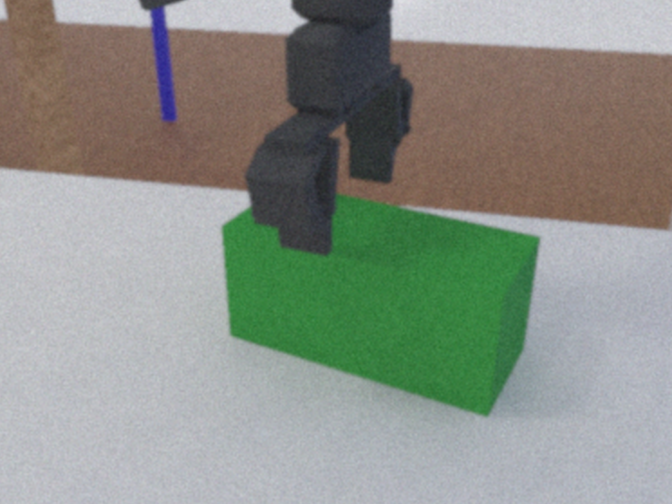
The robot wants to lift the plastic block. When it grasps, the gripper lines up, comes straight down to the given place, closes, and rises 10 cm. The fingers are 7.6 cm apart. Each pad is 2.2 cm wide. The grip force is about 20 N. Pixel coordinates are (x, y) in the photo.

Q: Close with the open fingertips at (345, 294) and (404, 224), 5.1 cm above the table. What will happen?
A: It's held firmly, and lifts cleanly.
